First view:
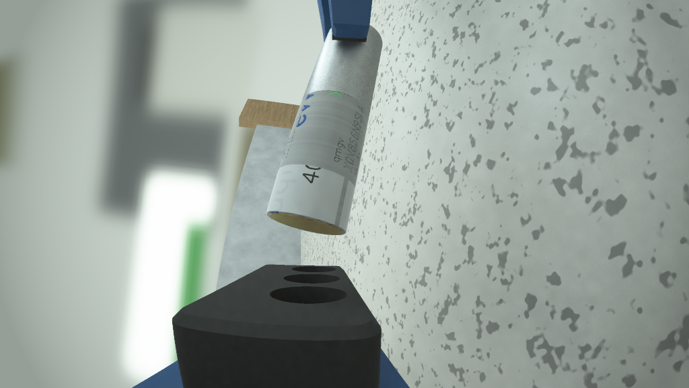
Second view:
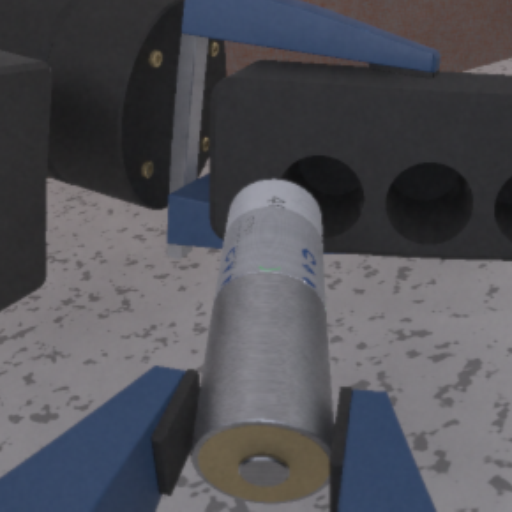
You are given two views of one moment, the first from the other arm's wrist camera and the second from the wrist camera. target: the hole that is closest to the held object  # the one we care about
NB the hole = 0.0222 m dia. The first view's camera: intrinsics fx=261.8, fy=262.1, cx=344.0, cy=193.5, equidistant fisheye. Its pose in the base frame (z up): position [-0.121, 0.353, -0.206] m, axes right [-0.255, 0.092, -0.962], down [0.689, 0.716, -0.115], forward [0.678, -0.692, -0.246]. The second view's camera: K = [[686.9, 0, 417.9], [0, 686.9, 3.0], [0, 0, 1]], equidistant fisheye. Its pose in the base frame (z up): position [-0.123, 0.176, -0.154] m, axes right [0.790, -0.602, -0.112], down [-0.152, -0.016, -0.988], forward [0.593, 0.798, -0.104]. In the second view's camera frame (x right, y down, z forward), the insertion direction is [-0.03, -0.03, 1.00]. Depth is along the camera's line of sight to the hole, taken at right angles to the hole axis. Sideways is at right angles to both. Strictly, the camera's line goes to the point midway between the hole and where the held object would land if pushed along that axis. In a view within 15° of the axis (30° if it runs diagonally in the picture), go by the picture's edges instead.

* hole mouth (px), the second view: (320, 197)
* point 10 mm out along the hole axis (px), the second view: (315, 210)
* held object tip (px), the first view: (305, 225)
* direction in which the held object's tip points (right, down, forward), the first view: [-0.20, 0.93, -0.30]
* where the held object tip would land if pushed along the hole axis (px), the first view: (305, 300)
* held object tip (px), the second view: (275, 218)
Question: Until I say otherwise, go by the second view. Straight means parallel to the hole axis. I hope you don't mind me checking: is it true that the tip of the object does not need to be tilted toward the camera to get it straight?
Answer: Yes
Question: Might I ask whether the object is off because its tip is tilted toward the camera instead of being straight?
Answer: Yes
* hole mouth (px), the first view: (308, 293)
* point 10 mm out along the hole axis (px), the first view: (308, 259)
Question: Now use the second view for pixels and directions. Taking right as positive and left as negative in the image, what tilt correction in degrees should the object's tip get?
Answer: 12°
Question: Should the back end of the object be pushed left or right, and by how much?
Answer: Left, 12°
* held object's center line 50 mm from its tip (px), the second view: (266, 374)
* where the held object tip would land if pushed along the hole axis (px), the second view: (288, 193)
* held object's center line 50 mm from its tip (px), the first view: (344, 77)
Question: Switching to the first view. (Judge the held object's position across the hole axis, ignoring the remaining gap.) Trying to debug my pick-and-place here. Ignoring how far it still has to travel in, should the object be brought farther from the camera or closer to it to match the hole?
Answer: Farther
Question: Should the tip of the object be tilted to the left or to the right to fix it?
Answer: The tip should be tilted to the right.
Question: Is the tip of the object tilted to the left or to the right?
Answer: The tip is tilted to the left.
